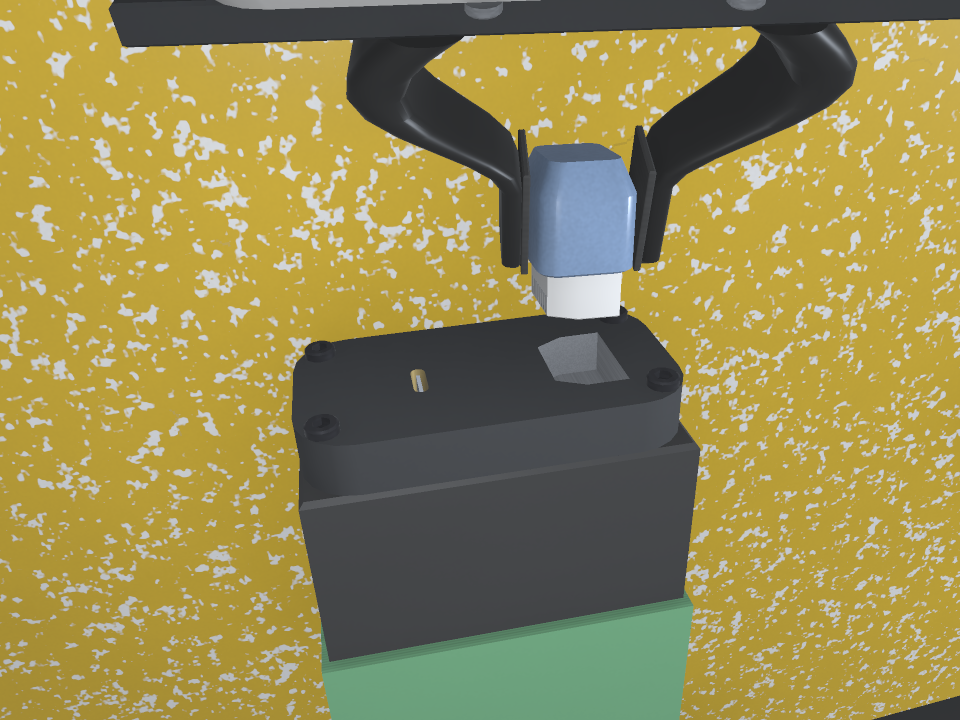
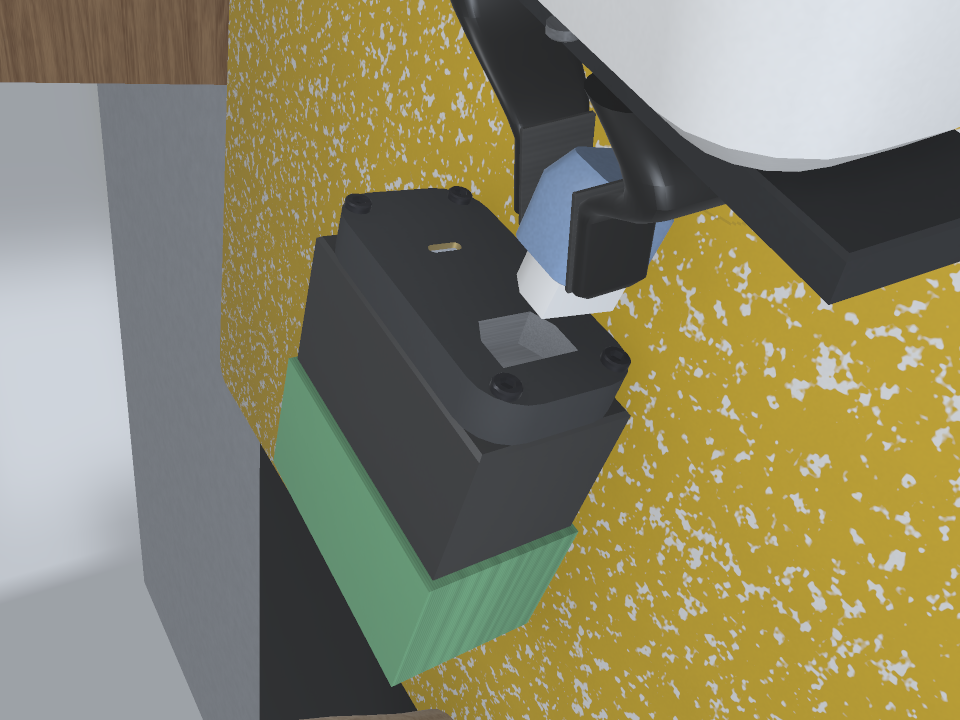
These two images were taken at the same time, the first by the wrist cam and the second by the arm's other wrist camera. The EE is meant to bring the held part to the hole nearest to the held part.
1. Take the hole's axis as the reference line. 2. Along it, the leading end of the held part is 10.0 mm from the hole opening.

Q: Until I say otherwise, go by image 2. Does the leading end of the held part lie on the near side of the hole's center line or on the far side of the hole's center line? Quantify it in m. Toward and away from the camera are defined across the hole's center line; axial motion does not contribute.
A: 0.0043 m to the far side

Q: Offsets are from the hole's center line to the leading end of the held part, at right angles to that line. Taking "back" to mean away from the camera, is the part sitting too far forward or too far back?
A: too far back

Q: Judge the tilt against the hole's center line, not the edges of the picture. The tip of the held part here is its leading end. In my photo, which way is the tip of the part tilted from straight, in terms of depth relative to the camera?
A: Toward the camera

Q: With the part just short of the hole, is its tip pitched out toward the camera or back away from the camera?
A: Out toward the camera

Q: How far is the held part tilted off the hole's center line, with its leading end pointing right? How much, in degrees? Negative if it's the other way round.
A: -4.3

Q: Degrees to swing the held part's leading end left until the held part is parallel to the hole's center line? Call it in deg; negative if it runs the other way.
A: -4.3
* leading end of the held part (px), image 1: [571, 301]
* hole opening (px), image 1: [579, 358]
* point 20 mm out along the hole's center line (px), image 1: [581, 265]
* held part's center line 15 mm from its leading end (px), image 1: [573, 228]
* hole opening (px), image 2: [523, 337]
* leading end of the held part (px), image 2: [559, 294]
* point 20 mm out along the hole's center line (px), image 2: [554, 257]
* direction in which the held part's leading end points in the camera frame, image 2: [-0.34, 0.72, 0.60]
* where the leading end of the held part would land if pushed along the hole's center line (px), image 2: [543, 332]
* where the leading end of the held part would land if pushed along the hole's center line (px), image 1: [570, 345]

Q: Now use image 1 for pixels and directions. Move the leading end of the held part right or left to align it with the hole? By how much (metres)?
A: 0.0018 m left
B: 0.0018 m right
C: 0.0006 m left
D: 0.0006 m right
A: B

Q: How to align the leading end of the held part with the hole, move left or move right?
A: right
